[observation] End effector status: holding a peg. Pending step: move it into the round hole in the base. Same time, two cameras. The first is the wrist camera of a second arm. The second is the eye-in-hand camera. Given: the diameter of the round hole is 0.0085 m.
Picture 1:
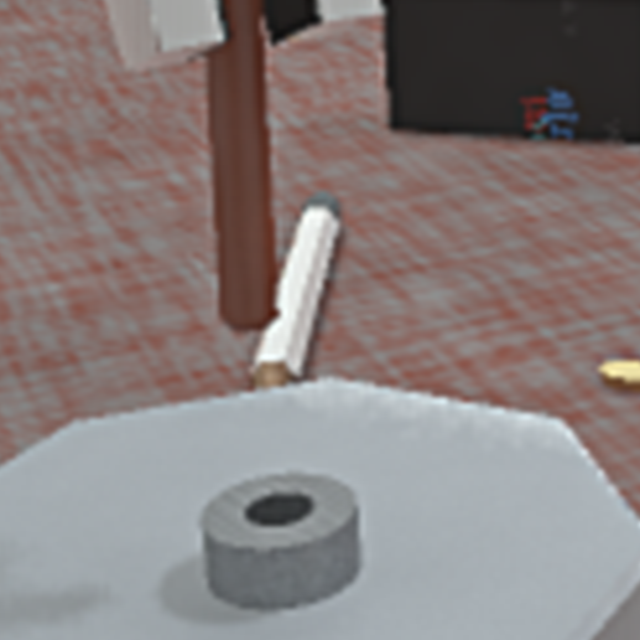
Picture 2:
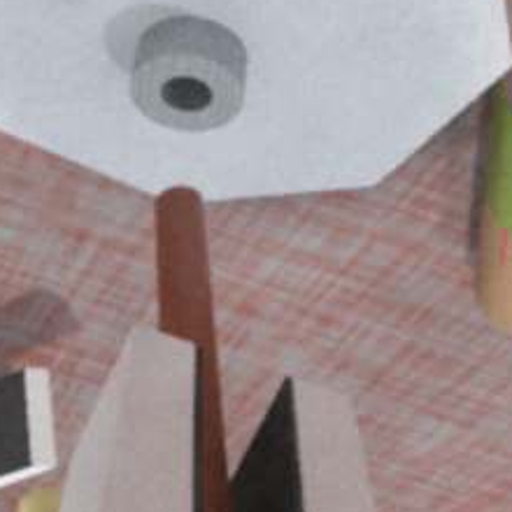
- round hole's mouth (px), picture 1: (279, 509)
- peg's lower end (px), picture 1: (250, 328)
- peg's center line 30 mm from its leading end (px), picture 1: (236, 78)
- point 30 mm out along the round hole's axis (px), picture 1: (258, 280)
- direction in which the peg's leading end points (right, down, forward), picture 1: [0.04, 1.00, 0.08]
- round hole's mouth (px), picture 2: (186, 94)
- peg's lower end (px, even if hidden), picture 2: (178, 198)
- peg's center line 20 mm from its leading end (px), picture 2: (186, 318)
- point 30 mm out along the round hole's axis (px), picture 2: (162, 263)
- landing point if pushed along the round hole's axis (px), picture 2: (195, 77)
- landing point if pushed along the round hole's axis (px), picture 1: (266, 494)

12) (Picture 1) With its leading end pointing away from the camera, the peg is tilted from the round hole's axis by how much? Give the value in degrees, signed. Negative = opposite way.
-13

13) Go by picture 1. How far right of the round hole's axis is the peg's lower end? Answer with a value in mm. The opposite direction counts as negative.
-1.4

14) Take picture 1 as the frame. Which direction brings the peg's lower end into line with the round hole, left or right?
right

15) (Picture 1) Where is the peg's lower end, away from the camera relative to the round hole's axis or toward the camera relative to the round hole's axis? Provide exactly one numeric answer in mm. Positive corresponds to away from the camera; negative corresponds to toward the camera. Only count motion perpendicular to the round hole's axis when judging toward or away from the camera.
4.2

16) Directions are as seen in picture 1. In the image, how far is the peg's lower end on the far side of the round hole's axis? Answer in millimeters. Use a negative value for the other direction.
4.2

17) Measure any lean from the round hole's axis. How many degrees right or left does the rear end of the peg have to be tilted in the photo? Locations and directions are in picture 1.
2° left.

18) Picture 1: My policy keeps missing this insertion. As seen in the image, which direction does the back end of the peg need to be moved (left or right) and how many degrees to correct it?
Left, 2 degrees

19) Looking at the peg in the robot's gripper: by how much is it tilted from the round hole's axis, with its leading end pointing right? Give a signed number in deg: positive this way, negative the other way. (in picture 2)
-8

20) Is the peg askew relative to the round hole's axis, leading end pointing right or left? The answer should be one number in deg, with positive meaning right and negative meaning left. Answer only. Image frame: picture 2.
-8

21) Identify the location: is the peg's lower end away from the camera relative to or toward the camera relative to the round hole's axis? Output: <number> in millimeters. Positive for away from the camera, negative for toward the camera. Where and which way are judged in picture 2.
-4.3

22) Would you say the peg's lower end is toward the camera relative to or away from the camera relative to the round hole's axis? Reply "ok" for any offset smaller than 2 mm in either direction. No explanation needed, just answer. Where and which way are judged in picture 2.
toward
